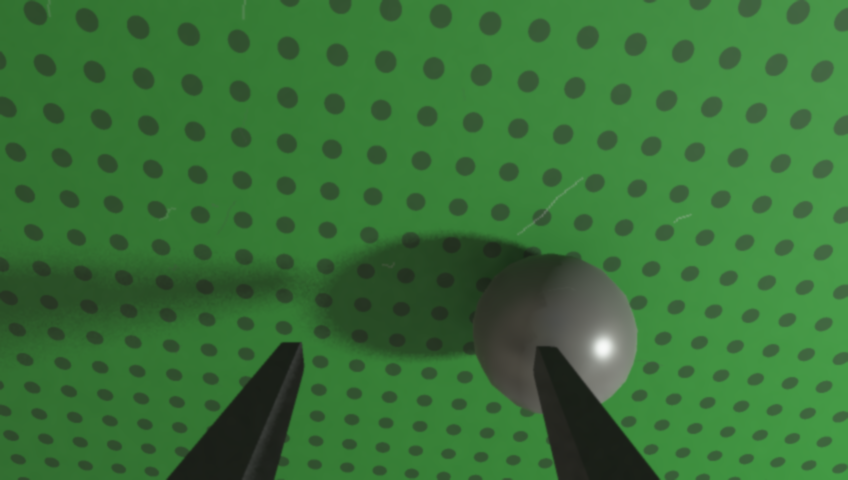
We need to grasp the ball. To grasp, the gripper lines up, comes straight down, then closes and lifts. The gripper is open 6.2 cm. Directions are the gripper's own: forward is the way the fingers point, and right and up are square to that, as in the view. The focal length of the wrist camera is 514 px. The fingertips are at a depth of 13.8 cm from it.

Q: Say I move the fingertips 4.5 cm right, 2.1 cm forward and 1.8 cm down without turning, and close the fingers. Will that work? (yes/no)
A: yes

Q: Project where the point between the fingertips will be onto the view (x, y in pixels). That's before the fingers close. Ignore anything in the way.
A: (558, 361)

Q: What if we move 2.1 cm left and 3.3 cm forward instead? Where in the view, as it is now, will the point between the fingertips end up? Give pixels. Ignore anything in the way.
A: (356, 288)
